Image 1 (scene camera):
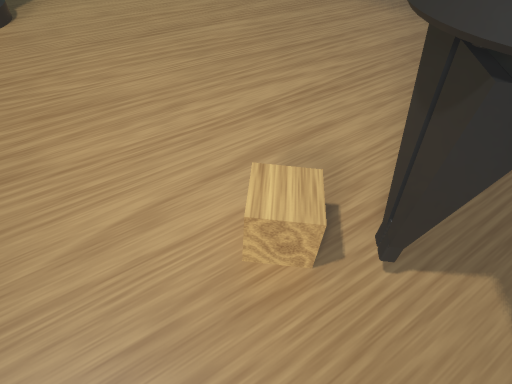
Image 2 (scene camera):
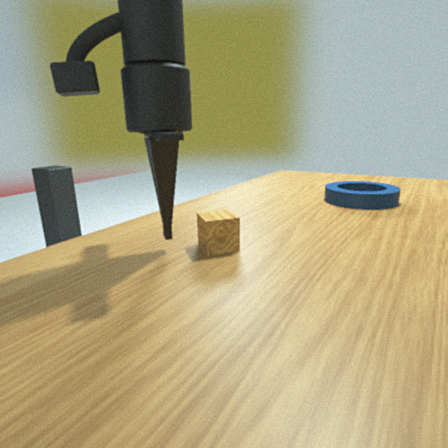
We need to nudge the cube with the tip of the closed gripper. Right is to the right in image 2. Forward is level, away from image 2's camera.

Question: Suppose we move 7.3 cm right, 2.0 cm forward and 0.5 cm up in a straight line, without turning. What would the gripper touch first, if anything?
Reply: The cube
